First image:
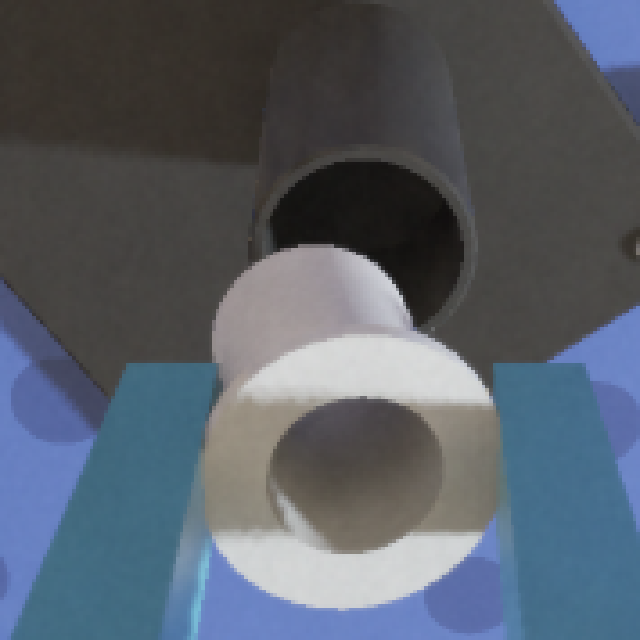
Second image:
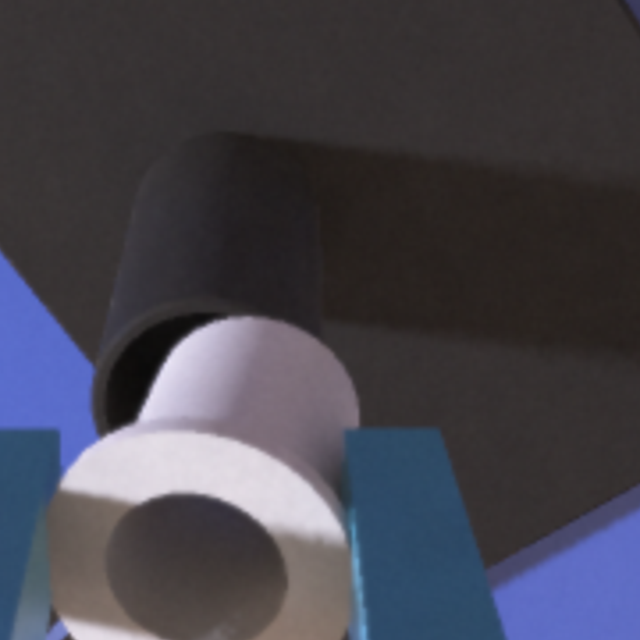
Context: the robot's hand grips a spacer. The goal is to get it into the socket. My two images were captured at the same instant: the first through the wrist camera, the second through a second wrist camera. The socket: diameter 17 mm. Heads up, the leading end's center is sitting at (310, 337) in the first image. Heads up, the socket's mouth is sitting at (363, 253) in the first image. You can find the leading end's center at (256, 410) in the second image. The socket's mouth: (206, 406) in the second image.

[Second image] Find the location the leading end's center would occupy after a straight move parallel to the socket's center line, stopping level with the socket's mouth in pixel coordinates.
(259, 365)

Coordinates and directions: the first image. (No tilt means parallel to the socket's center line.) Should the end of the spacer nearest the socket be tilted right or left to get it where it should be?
right

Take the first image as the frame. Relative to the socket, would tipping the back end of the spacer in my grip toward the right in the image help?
No

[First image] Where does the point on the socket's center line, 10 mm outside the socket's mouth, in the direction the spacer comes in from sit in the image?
(364, 304)

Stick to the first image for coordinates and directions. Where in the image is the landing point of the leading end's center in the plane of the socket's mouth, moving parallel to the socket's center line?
(312, 295)

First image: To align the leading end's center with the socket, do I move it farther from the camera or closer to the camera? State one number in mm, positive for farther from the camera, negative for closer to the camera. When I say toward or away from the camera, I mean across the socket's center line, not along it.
-4

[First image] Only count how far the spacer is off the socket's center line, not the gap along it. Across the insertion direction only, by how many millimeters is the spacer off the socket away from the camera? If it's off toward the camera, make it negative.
+4 mm

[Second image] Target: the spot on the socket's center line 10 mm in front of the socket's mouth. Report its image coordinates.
(200, 464)

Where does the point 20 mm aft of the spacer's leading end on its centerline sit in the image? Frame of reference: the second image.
(205, 547)

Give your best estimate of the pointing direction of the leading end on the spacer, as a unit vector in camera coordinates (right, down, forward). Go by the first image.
[-0.18, -0.41, 0.89]

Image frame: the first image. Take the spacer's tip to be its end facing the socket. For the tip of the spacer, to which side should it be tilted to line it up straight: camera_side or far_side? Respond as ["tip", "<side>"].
["tip", "camera_side"]

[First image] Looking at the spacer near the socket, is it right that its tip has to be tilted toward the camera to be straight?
Yes
